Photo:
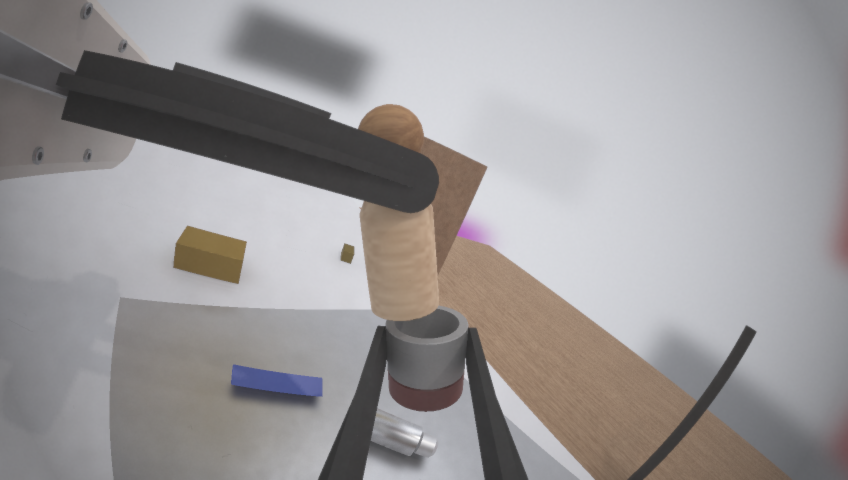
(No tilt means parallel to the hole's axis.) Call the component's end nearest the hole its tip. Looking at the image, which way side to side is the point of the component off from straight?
Right
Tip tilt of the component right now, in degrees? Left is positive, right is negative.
-4.8°
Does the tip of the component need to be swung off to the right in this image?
No.
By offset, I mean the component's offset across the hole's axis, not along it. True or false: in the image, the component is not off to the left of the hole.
False
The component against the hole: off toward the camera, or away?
toward the camera
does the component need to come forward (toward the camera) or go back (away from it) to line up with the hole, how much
back, 4 mm
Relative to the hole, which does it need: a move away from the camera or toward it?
away
